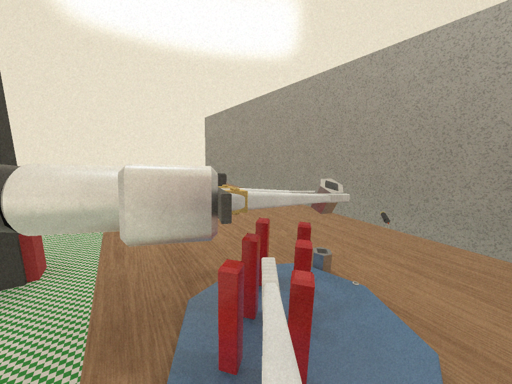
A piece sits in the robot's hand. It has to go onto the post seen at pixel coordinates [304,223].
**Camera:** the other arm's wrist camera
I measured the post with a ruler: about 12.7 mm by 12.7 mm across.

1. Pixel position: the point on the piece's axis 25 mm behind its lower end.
(330, 188)
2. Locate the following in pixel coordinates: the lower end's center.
(321, 206)
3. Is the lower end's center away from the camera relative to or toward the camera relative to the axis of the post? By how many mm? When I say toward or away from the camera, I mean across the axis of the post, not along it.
Hard to tell from this view: probably between 24.0 mm away and 37.0 mm away. I'd look again from closer, or from another side.
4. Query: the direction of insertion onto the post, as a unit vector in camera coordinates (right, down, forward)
[-0.03, 0.98, 0.18]
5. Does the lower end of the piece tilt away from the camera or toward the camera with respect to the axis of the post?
away
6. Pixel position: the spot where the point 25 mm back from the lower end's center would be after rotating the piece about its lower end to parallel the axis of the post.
(323, 183)
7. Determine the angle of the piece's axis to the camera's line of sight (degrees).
52.6°
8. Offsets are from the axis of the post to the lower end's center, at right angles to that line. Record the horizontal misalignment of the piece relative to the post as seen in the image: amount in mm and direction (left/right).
14.9 mm right
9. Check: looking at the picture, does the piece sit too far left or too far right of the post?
Too far right
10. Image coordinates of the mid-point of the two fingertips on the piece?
(333, 195)
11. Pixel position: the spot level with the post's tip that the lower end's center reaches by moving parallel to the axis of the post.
(320, 217)
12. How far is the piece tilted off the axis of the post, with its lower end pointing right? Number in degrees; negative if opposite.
-15.7
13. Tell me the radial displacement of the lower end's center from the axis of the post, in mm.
32.6 mm
